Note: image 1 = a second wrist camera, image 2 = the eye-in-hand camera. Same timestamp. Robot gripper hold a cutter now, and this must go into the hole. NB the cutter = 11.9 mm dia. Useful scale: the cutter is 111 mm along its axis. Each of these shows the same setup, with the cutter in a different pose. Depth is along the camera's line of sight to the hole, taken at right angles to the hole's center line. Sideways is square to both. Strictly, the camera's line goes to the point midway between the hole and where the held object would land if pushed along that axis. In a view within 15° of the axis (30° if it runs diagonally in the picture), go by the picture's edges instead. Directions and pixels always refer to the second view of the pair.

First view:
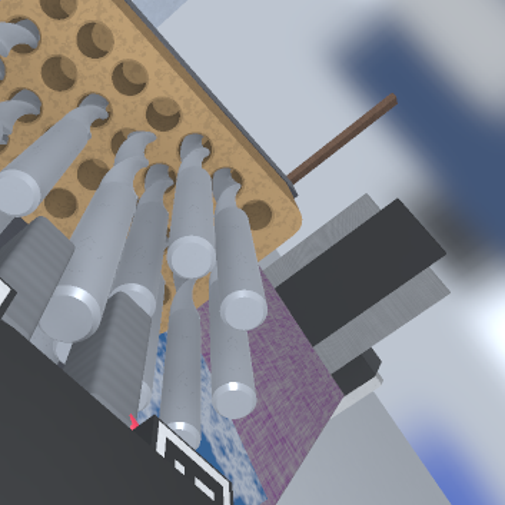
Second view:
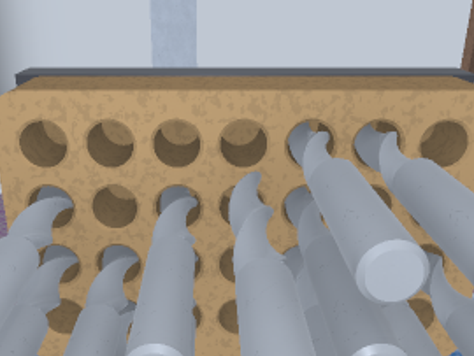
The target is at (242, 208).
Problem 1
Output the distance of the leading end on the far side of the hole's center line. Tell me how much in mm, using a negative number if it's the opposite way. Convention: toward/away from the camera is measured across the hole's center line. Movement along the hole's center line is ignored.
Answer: -7

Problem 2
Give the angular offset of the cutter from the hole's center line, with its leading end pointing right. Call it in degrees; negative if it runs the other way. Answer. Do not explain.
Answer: 0

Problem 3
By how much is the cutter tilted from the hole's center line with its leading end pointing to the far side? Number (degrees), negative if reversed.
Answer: 0
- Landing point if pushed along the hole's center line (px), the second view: (245, 184)

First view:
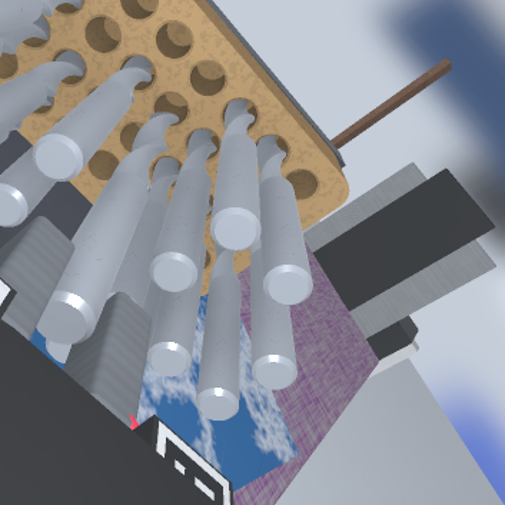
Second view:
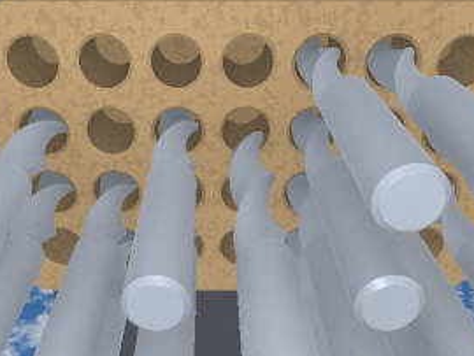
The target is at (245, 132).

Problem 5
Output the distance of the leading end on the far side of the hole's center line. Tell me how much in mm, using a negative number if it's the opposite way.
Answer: 3

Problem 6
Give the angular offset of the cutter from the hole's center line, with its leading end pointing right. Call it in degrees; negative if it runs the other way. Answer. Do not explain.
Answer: 0

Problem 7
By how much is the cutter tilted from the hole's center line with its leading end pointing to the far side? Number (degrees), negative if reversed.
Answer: 0
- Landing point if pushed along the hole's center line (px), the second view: (247, 143)

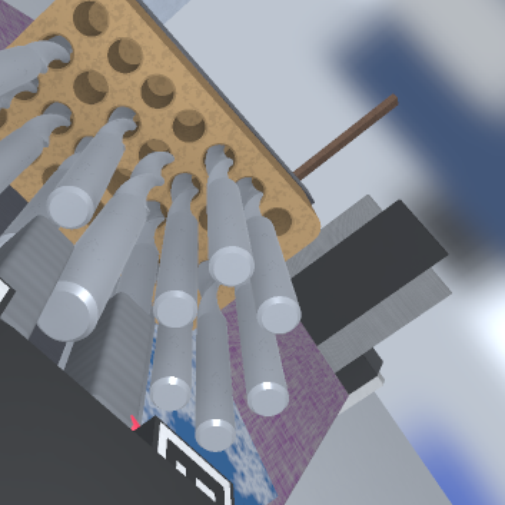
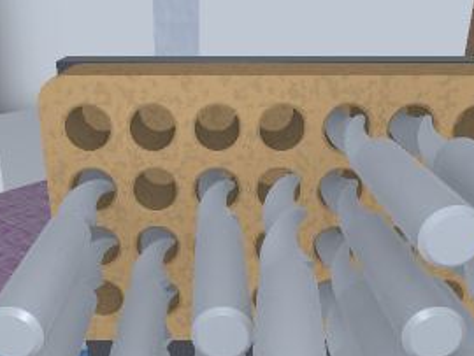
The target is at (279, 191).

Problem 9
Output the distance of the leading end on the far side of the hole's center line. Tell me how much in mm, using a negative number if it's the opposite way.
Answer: -4

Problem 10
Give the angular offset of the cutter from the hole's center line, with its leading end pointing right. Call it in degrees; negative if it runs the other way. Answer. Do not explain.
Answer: 6

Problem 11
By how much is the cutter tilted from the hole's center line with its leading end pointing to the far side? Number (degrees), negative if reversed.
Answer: 2
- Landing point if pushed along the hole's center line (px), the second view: (280, 178)
